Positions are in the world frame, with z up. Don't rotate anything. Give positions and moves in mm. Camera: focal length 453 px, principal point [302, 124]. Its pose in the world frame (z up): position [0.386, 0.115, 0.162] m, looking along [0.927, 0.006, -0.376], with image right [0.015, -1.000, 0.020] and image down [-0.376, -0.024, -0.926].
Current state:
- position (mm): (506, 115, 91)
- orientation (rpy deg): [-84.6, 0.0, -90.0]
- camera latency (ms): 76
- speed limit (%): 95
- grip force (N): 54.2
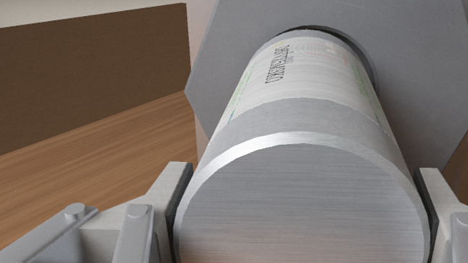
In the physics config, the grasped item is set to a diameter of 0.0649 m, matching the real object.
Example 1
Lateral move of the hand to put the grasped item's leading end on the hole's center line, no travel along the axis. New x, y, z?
(506, 111, 90)
